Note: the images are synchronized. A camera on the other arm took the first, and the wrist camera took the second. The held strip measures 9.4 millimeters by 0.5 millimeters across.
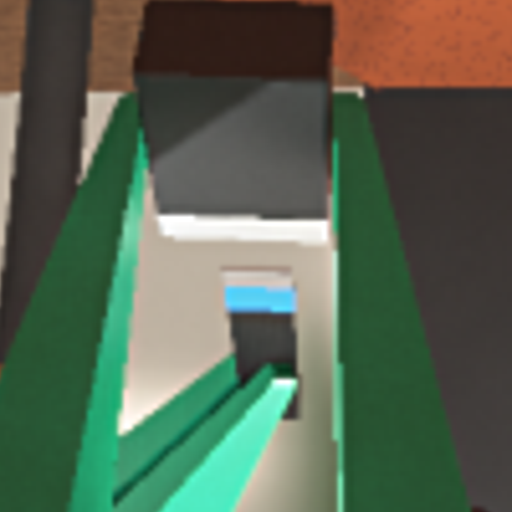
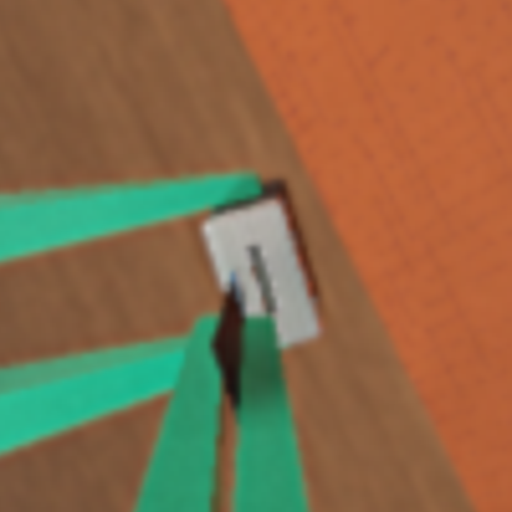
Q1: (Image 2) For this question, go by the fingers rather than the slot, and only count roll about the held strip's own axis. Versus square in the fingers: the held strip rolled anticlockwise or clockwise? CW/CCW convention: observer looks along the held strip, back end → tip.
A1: anticlockwise

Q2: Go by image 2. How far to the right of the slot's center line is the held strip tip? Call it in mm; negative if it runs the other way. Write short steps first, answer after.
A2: Tip at (245, 299), slot at (263, 280)
Gap along the axis ≈ 12.9 mm
Pushed straight in, it lands at (249, 279)
Its miss has a component of 14.4 px to the left
Scale that way ≈ 6.76 px/mm
Offset = 14.4 / 6.76 = 2.1 mm
Answer: -2.1
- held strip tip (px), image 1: (257, 270)
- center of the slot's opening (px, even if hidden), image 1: (248, 201)
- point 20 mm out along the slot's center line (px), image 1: (254, 285)
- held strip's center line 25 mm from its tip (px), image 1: (266, 361)
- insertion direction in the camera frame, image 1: [-0.01, -0.64, -0.77]
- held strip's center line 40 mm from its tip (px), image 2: (227, 377)
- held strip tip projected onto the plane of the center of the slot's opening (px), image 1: (252, 214)
